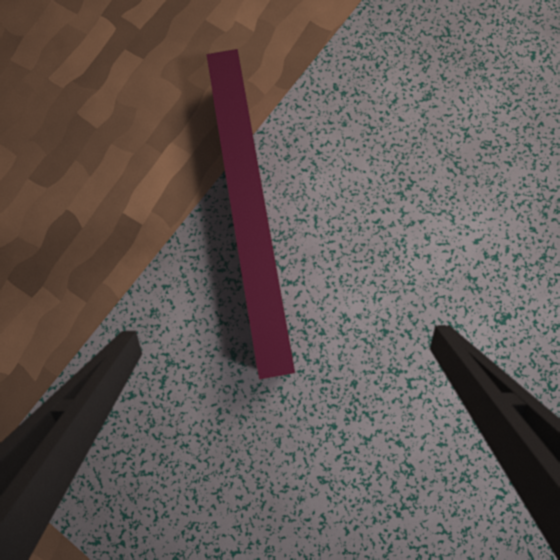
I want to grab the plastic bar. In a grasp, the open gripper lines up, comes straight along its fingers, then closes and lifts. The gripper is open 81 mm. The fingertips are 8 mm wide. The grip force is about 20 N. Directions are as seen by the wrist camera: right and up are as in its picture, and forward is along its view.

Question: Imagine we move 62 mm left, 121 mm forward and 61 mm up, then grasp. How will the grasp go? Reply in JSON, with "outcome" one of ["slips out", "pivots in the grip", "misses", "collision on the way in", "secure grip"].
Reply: {"outcome": "collision on the way in"}

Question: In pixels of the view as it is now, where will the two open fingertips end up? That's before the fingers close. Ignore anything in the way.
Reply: [124, 212] and [248, 209]
